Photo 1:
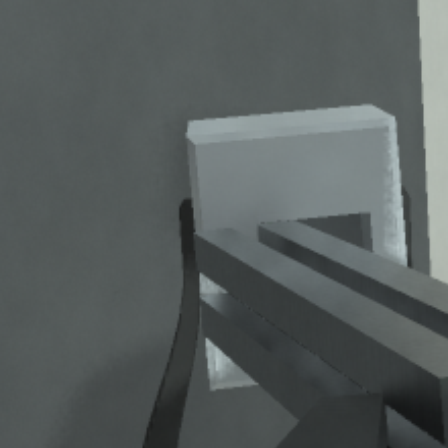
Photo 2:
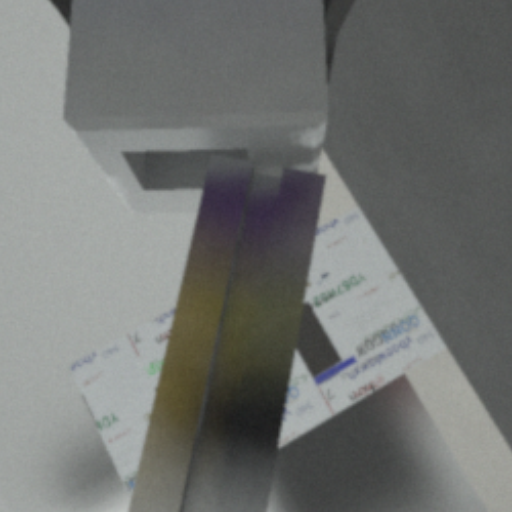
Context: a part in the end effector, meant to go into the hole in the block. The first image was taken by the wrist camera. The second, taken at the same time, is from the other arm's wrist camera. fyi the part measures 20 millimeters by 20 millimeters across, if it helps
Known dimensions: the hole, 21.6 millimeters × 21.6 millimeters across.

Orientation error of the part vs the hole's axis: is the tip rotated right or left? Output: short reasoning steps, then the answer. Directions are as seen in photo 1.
Tip at [248, 276]
50 mm back along its center line: [320, 321]
If it were straight, that would be at [257, 331]
The difference has a component of 64.2 px right
At about 6.19 px/mm, that's 64.2 / 6.19 = 10.4 mm
Its rear end leans asin(10.4 / 50) = 12° that way, so its tip points left
So: left
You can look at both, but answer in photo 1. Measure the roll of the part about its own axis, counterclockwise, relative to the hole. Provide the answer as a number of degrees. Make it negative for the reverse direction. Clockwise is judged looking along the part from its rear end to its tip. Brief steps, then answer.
Across its tip, its midline runs from [243, 226] to [252, 326]
Matched to the hole, that would run from [243, 226] to [253, 326]
So it's rolled about 0°
So: 0
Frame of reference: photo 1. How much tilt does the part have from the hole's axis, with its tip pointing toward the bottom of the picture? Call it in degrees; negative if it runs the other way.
1
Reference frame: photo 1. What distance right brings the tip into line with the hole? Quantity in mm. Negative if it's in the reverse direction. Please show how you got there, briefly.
Tip at [248, 276], hole at [320, 271]
Gap along the axis ≈ 2.3 mm
Pushed straight in, it lands at [248, 274]
Its miss has a component of 72.4 px left
Scale that way ≈ 5.07 px/mm
Offset = 72.4 / 5.07 = 14.3 mm
So: 14.3
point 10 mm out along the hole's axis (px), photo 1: [324, 280]
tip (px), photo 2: [268, 182]
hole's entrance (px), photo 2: [191, 171]
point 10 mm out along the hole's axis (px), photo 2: [190, 223]
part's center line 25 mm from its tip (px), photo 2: [241, 317]
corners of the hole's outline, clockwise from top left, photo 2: [120, 151], [247, 148], [251, 188], [143, 190]
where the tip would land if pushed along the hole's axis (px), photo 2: [268, 171]
